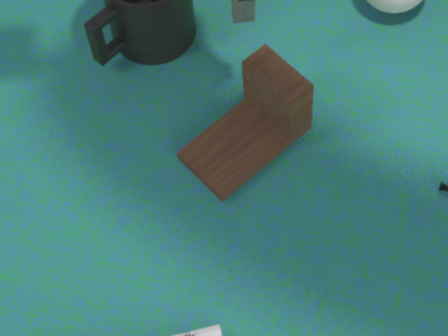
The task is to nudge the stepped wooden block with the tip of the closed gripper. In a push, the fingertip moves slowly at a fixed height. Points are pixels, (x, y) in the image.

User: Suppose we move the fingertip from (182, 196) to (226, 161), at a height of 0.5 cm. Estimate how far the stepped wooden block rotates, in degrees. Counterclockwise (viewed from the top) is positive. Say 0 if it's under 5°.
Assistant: 0
